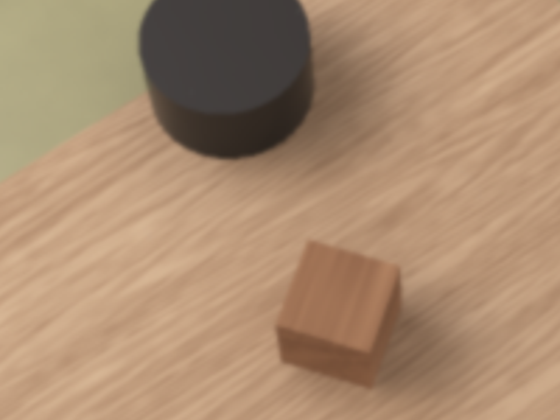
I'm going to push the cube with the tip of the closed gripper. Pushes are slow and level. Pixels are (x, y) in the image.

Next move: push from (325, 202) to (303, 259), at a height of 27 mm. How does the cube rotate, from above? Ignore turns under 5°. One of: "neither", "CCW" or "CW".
CCW
